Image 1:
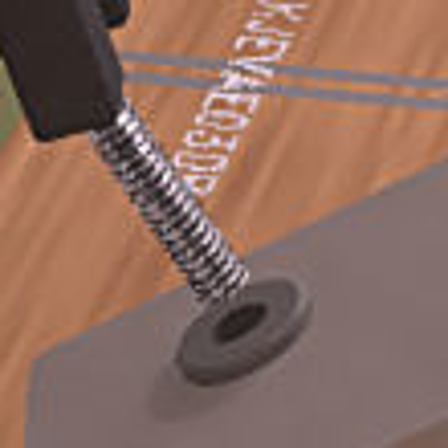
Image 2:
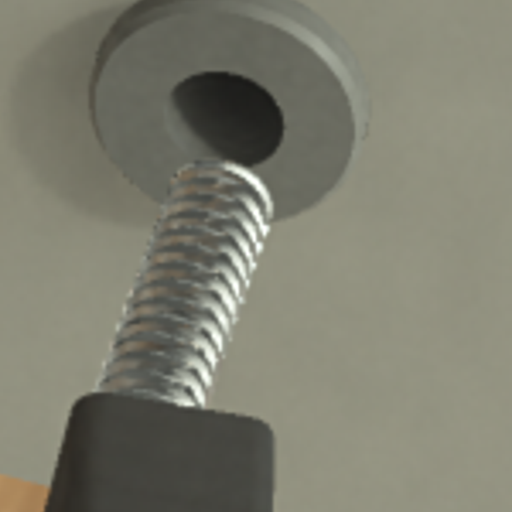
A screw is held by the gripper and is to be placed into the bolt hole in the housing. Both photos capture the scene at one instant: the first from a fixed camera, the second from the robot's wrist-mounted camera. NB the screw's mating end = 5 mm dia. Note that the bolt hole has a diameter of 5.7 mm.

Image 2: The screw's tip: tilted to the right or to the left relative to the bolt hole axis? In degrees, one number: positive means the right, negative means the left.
+3

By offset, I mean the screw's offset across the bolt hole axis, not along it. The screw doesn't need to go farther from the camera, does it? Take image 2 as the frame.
No, it doesn't.

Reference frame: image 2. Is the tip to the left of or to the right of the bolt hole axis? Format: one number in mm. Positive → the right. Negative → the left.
+1

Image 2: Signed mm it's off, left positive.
-1 mm

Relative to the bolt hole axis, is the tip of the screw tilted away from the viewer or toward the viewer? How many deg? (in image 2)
toward, 2 degrees

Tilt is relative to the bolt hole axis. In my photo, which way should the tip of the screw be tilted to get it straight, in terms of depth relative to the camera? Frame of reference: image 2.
Away from the camera
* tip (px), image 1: (225, 288)
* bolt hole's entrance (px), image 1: (238, 322)
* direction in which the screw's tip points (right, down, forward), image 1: [0.52, 0.77, 0.38]
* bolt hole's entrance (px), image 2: (223, 121)
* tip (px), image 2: (222, 197)
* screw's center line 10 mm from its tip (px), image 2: (169, 347)
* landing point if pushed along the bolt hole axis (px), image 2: (237, 142)
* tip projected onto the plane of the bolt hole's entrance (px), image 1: (247, 324)

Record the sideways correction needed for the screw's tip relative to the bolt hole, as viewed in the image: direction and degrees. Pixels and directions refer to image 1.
Left, 3°
